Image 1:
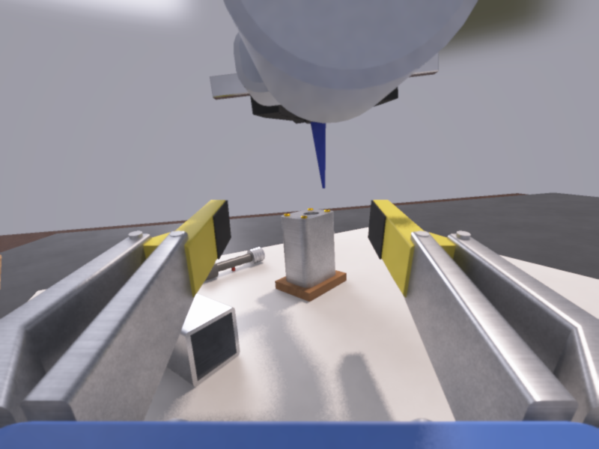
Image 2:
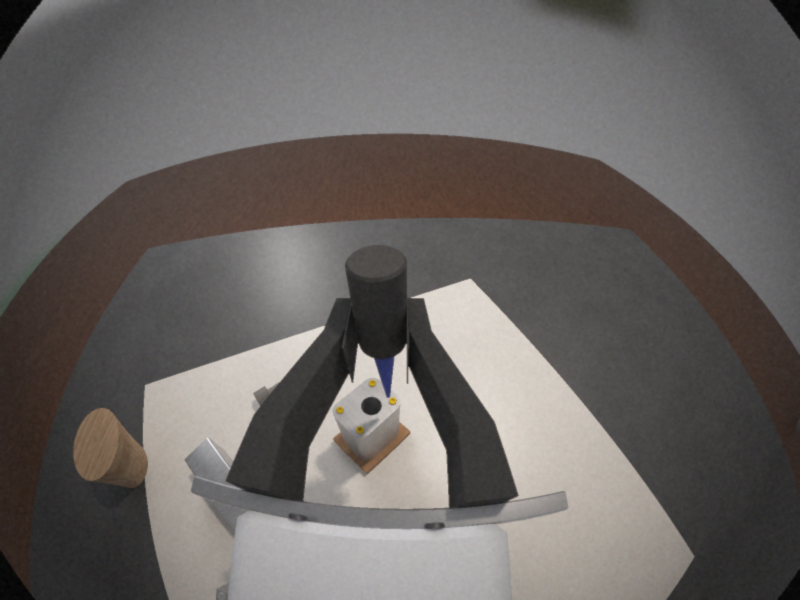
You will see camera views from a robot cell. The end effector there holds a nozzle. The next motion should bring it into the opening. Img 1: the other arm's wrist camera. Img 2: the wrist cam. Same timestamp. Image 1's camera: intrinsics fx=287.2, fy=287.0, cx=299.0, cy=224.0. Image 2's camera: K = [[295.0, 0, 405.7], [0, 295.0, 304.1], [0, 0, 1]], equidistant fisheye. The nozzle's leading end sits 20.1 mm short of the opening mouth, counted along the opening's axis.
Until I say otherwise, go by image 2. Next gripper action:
Tilt the nozzle's top 2° right, pivoting on its tip. Move the nozzle 10.5 mm left and 4.2 mm away from the camera. Then guide it straight in.
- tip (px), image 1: (323, 188)
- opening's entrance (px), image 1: (311, 213)
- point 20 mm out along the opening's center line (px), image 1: (309, 188)
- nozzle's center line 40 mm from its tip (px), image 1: (319, 136)
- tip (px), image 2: (388, 396)
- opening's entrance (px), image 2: (371, 405)
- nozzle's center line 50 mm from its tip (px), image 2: (382, 341)
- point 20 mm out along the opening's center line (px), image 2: (369, 391)
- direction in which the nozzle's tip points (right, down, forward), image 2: [0.00, 0.72, 0.70]
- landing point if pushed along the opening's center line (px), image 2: (388, 410)
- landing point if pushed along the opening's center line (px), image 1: (324, 213)
